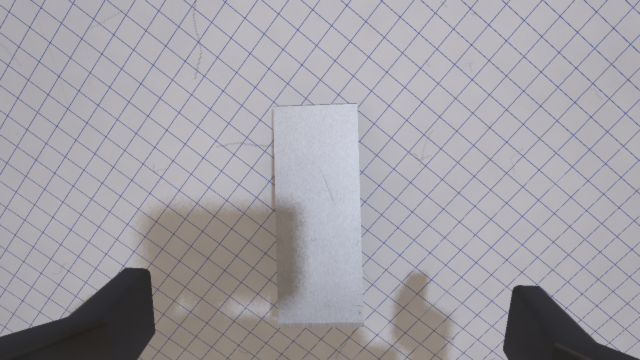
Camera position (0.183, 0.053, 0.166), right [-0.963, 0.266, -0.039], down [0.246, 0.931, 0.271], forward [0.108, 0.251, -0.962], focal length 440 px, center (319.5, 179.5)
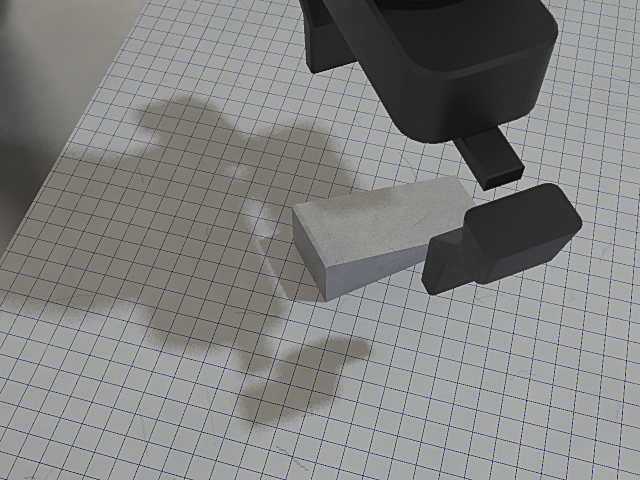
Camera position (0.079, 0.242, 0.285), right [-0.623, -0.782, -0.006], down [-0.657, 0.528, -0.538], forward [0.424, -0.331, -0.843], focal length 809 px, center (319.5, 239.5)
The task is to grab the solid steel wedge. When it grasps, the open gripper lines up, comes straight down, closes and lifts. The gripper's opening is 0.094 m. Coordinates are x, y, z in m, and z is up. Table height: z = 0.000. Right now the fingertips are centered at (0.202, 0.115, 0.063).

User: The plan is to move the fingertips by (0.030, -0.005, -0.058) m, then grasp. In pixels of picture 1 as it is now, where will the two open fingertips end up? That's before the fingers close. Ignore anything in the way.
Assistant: (138, 231) and (374, 241)

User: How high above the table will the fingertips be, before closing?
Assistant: 0.005 m

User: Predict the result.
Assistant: It's held firmly, and lifts cleanly.

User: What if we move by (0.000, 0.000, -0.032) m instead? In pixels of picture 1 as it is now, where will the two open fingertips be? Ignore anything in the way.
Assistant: (191, 252) and (471, 264)

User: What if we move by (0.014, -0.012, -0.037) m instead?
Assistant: (146, 224) and (418, 236)

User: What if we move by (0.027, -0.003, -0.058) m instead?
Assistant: (145, 232) and (381, 242)

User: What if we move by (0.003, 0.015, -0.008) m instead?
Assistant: (173, 334) and (495, 350)

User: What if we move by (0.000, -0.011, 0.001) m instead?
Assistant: (136, 270) and (502, 286)

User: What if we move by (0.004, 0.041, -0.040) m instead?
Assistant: (225, 340) and (475, 353)

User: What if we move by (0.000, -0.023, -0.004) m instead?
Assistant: (127, 220) and (487, 235)
